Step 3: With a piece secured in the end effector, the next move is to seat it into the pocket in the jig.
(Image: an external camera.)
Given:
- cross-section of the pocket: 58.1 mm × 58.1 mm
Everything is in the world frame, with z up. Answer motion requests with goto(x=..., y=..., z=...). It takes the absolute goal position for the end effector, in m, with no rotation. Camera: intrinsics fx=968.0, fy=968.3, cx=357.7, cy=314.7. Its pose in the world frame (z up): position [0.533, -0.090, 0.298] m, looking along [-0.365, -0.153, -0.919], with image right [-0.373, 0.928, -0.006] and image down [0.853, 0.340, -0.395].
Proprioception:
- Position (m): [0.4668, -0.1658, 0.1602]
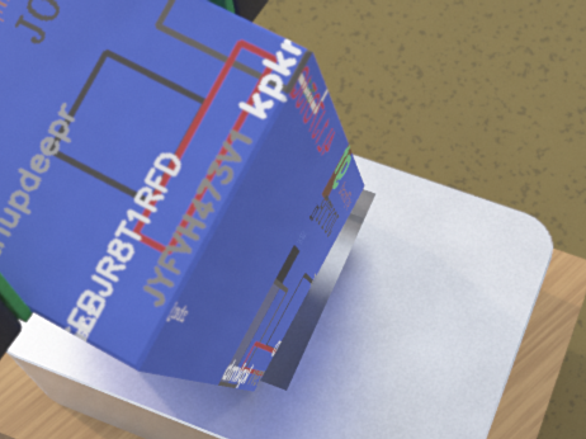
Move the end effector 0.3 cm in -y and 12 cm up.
goto(x=0.4668, y=-0.1688, z=0.2802)
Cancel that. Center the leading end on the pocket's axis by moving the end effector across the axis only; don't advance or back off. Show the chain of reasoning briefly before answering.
Now at [0.4668, -0.1658, 0.1602]
Move by [-0.0023, 0.0020, 0.0000]
x: 0.4668 - 0.0023 = 0.4645
y: -0.1658 + 0.0020 = -0.1638
z: 0.1602 + 0.0000 = 0.1602
=> goto(x=0.4645, y=-0.1638, z=0.1602)
